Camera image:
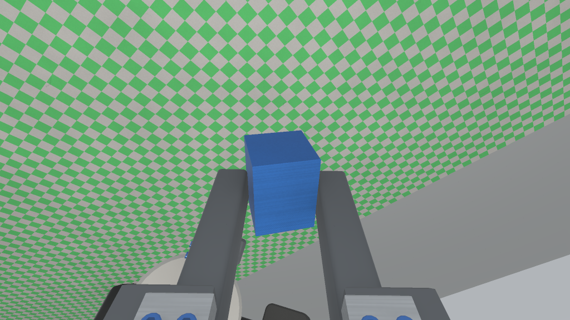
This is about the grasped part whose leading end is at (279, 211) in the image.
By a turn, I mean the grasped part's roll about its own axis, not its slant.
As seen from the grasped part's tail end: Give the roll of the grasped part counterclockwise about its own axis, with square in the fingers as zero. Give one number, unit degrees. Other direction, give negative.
14
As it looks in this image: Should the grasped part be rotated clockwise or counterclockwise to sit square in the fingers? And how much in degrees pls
clockwise, 14 deg
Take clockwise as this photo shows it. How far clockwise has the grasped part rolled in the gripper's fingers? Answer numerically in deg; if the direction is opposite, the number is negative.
-14
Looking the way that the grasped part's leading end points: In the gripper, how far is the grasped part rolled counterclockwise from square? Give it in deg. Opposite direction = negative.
14
